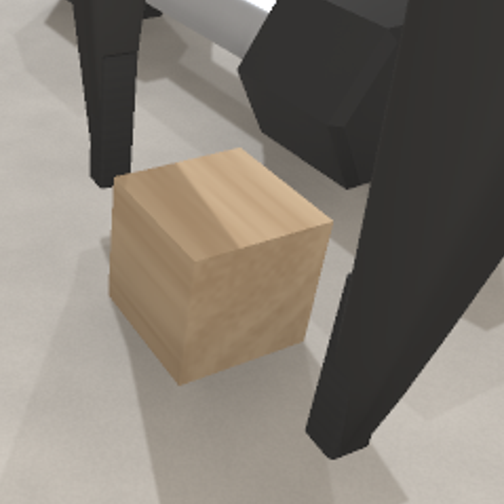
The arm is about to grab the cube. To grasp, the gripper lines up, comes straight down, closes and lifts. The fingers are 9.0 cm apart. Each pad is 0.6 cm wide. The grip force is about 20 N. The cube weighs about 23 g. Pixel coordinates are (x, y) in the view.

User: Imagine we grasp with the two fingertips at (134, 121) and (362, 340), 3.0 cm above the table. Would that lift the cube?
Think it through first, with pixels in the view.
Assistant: Way in: clear.
The fingers overlap it by 0.4 cm from their tips.
Width at the pads: 3.3 cm
Once gripped, the pads press on it head-on.
Weight: about 23 g
Center of mass: (211, 261), 0.3 cm horizontally from the middle of where it's gripped
The pads can hold that.
Answer: Yes.
